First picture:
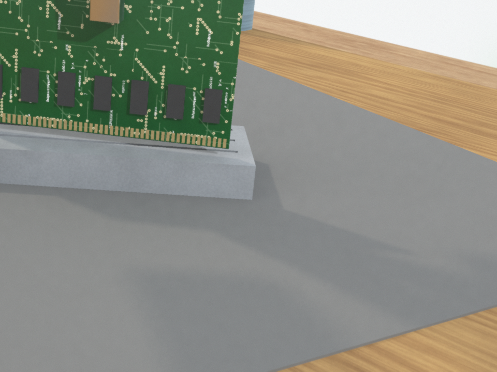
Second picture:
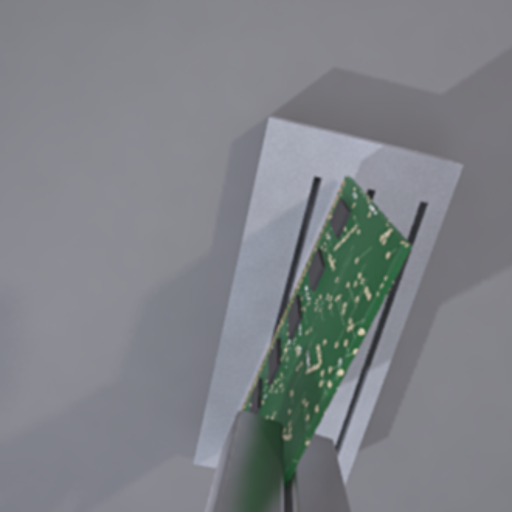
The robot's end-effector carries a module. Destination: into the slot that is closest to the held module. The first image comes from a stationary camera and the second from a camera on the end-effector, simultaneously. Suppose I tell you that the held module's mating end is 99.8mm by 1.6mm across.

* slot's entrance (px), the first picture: (109, 142)
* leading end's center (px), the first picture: (101, 133)
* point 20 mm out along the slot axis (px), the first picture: (112, 92)
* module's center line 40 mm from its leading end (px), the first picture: (106, 31)
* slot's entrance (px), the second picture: (276, 335)
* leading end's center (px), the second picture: (278, 330)
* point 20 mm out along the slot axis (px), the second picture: (276, 373)
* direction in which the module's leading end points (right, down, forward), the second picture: [0.00, -0.34, 0.94]
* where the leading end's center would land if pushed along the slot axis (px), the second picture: (278, 325)
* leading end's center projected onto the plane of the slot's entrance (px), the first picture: (100, 142)
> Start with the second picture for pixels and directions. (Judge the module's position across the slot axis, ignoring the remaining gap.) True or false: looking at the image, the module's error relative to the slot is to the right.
True
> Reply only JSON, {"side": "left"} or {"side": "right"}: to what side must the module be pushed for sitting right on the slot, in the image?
{"side": "left"}
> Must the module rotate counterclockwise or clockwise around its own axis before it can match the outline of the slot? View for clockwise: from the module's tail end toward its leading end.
counterclockwise
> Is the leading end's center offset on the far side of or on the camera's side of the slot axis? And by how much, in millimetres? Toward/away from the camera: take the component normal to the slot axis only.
camera's side, 3.4 mm
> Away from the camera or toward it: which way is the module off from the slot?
toward
